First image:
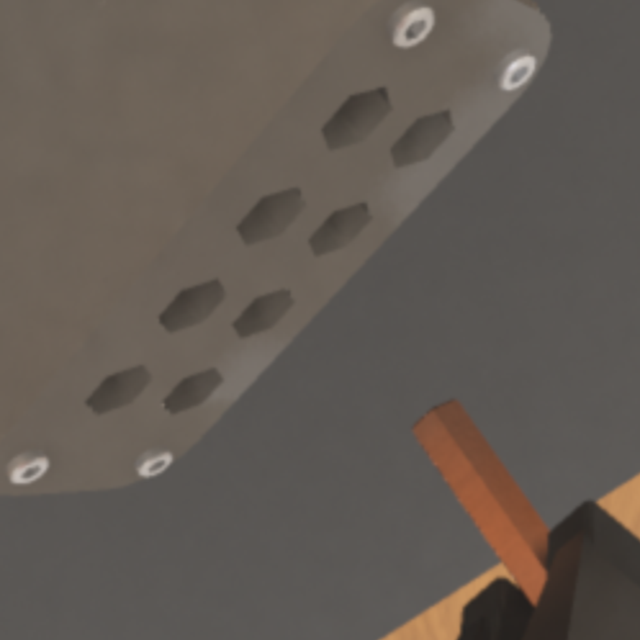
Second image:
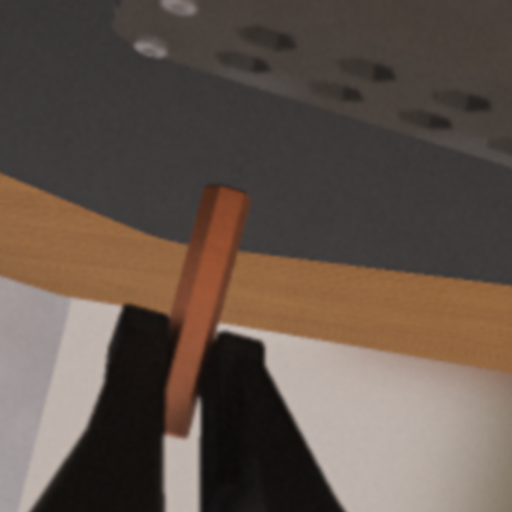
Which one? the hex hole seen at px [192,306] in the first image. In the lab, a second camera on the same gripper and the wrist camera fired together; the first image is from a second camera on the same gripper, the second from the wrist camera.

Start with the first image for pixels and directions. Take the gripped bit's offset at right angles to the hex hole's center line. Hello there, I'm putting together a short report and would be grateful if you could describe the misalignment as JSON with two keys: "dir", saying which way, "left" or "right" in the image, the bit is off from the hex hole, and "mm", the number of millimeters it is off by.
{"dir": "right", "mm": 14.1}
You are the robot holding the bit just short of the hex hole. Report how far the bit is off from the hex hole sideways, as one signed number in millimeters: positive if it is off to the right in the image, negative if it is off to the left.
+14.1 mm
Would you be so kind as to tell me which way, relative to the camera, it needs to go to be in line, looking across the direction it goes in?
Toward the camera
